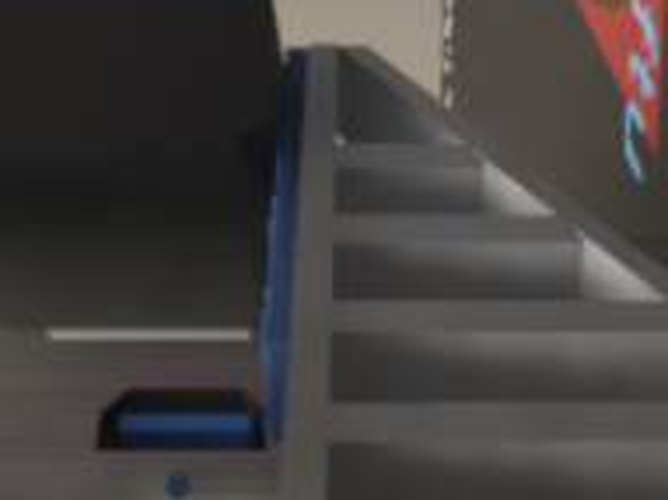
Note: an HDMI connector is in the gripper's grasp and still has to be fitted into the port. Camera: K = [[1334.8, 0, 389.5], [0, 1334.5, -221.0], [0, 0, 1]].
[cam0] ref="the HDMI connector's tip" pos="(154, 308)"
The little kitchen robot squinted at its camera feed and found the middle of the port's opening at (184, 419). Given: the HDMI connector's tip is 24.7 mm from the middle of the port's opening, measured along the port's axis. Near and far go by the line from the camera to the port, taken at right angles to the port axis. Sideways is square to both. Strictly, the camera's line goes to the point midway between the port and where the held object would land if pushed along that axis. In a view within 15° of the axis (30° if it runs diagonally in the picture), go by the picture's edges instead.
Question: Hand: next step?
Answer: It's lined up and straight, so slide it straight in.
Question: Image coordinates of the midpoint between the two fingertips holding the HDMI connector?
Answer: (118, 89)
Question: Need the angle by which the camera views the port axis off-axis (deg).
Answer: 18°
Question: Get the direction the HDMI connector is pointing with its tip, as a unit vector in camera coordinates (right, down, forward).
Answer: [-0.03, 0.67, 0.74]
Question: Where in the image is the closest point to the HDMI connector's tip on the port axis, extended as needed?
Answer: (154, 310)
